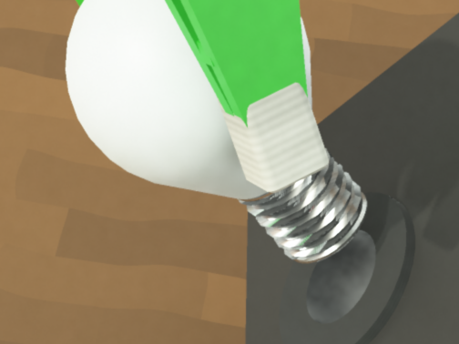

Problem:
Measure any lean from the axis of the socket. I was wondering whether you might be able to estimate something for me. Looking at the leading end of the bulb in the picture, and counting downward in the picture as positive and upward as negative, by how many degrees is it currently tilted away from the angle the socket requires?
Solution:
+17°
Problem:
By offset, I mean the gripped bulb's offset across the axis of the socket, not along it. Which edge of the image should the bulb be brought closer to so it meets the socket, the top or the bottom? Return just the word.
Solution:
bottom
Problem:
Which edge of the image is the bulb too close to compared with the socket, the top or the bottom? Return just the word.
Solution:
top
